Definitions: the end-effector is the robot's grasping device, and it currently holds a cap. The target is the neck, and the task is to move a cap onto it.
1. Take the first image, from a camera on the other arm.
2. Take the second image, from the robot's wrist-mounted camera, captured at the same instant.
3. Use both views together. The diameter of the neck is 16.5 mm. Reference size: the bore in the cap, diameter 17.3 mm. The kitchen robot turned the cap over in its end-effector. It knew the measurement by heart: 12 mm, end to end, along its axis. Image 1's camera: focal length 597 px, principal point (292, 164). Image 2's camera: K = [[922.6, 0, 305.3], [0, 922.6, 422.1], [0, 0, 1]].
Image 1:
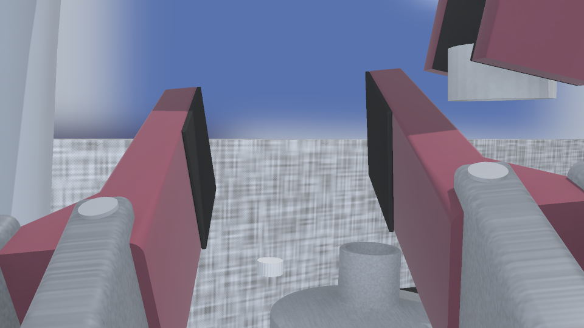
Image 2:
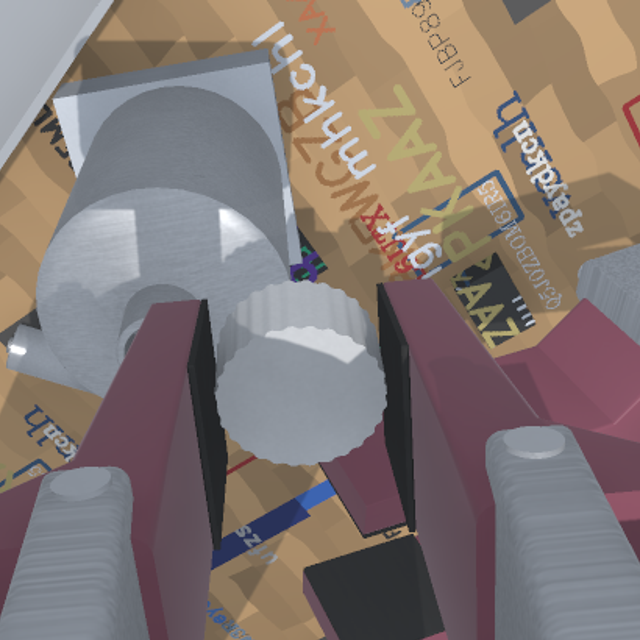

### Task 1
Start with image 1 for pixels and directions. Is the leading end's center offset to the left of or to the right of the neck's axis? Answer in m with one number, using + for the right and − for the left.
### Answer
0.0290

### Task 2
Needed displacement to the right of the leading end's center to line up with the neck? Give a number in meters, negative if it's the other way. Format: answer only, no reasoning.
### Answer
-0.0290

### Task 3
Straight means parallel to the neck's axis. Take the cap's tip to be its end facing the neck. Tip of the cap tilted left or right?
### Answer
Right

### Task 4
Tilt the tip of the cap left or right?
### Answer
Left

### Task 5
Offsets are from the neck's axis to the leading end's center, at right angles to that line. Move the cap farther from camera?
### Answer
Yes

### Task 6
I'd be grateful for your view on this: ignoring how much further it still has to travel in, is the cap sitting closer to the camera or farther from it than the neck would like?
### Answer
closer

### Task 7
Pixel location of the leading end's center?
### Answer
(500, 99)

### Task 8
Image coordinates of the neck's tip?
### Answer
(370, 248)

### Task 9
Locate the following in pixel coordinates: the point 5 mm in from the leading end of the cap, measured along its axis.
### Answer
(500, 77)

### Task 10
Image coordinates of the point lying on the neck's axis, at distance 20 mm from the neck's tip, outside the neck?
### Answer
(373, 174)

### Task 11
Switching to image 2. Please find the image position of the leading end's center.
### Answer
(298, 351)

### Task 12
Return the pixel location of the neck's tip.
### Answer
(159, 355)

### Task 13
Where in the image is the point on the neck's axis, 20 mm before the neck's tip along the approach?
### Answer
(150, 414)

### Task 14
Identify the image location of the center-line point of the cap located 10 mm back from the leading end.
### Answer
(300, 392)

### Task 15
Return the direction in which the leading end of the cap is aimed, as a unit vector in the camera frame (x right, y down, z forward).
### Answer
[-0.05, -0.61, 0.79]

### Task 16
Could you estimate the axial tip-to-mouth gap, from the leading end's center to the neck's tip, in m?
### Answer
0.0400 m

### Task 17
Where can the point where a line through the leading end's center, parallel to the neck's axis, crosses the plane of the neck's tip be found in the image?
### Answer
(287, 236)

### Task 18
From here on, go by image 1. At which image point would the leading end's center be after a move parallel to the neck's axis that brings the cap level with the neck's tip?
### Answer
(489, 275)
